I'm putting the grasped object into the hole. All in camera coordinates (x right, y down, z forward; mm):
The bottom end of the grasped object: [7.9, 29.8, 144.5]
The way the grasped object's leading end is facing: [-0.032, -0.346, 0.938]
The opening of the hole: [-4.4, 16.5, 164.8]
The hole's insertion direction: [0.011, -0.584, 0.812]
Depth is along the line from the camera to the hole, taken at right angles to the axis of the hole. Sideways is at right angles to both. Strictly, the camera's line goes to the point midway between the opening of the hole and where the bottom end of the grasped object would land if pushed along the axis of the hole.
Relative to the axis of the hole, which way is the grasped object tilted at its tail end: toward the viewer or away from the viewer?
Toward

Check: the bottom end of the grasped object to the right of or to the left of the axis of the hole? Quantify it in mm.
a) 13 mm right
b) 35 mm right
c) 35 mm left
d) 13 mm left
a

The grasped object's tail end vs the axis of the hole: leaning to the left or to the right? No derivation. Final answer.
Right

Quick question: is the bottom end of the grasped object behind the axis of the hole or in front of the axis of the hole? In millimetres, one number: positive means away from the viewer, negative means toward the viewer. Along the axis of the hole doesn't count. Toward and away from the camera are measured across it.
-1
